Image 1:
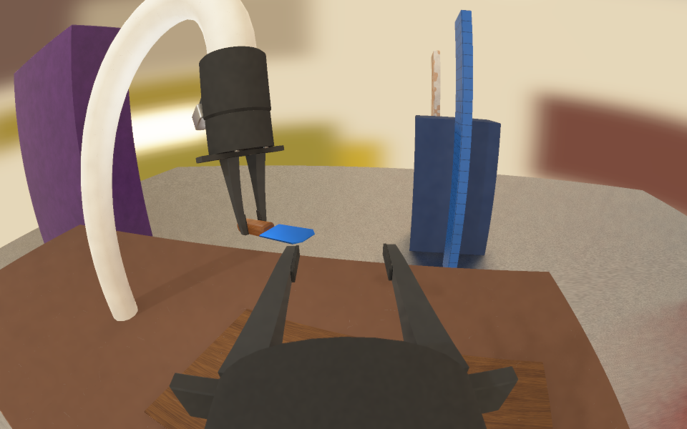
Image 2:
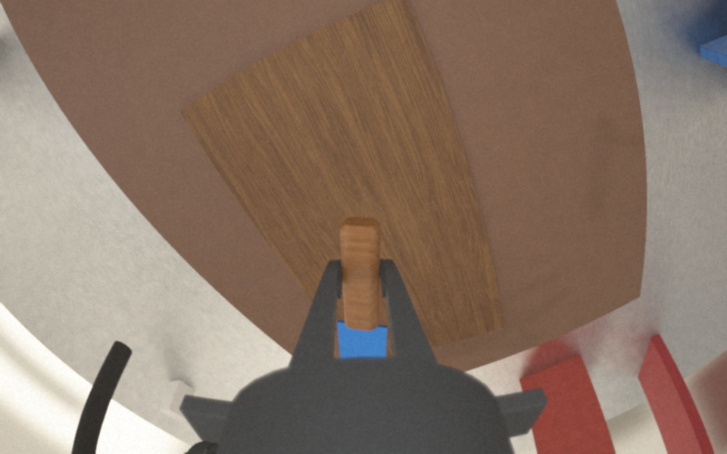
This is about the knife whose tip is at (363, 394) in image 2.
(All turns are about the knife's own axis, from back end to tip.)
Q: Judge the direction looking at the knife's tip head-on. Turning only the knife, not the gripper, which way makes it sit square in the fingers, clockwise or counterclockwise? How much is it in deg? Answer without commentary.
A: Clockwise, 11 deg
